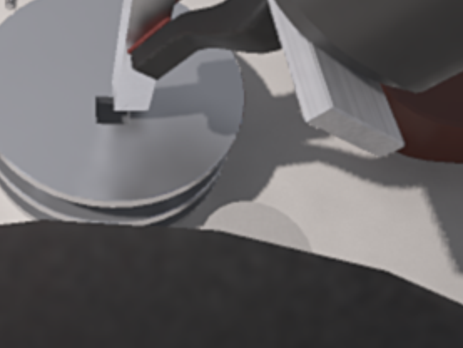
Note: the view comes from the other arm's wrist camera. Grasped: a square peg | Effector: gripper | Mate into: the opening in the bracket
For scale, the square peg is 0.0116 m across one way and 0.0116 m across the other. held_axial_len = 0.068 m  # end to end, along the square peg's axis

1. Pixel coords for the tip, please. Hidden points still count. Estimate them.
(130, 95)
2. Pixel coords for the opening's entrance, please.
(112, 110)
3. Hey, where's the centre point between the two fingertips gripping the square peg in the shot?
(136, 39)
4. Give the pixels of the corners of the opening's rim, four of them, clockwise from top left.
(95, 96), (128, 96), (129, 124), (95, 124)
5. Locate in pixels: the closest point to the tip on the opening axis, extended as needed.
(113, 97)
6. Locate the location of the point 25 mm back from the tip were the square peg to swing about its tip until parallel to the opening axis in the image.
(137, 49)
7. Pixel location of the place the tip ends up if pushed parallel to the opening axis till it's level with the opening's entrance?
(127, 108)
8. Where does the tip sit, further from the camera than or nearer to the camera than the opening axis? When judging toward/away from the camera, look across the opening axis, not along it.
Further
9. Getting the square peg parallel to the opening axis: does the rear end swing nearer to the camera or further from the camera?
Further
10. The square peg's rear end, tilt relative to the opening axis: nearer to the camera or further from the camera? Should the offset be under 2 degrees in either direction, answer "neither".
Nearer
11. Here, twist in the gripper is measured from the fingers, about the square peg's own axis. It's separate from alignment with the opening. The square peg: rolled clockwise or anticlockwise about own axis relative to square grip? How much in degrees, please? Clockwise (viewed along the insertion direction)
0 degrees
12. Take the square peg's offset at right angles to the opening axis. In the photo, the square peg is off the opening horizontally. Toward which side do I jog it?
The left side
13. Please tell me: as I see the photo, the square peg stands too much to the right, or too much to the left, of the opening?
Too much to the right
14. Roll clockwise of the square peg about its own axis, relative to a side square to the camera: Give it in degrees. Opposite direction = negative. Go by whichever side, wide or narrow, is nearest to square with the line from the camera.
-14
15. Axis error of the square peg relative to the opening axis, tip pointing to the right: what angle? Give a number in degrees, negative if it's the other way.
-1
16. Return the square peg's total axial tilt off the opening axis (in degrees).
6 degrees
